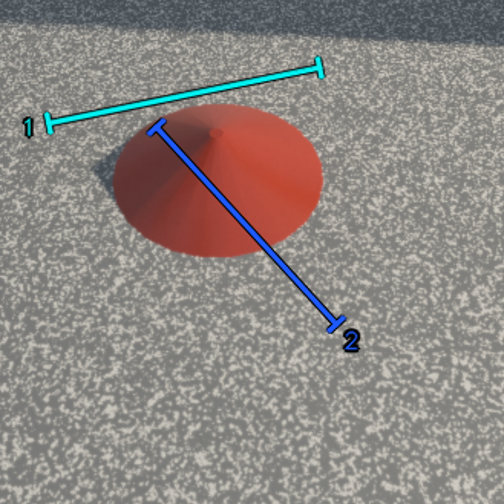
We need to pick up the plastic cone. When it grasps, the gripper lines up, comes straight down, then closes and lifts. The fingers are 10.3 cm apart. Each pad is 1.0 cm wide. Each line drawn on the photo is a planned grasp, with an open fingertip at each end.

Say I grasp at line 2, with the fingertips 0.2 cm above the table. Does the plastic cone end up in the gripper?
No.
